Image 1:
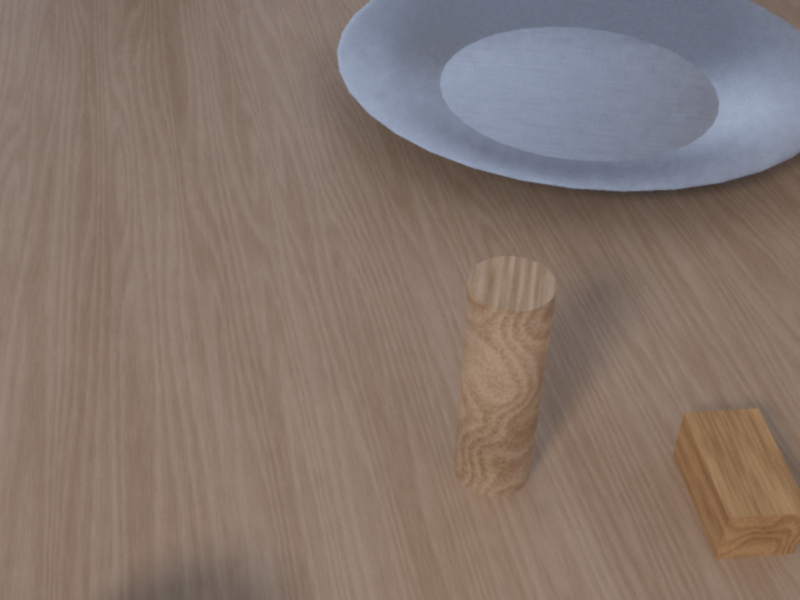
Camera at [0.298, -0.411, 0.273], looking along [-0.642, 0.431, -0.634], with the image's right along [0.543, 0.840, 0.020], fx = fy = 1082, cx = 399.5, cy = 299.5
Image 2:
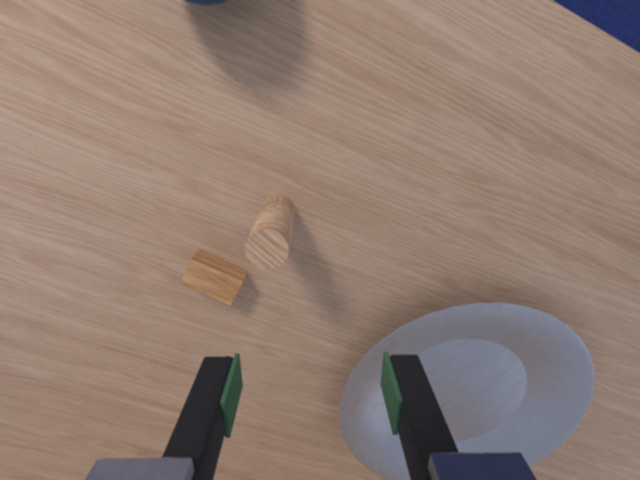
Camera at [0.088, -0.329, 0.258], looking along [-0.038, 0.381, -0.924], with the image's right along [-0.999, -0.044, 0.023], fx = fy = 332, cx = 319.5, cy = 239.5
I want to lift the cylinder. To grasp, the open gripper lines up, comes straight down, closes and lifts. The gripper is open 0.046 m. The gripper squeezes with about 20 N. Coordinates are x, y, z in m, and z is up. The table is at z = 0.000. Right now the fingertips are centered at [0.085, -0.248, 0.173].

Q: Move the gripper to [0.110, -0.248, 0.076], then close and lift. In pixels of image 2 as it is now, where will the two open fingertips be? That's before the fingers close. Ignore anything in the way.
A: [231, 247] and [308, 247]

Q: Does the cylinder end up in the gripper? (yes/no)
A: yes

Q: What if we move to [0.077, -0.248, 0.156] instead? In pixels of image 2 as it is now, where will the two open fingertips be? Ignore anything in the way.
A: [272, 335] and [394, 334]

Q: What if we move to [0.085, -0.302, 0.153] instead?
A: [246, 192] and [388, 193]

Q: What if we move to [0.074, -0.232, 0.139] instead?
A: [283, 340] and [386, 339]

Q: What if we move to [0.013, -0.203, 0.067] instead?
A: [381, 306] and [448, 306]

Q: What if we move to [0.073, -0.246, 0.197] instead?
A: [273, 443] and [444, 440]

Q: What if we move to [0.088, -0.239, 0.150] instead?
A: [247, 342] and [361, 341]
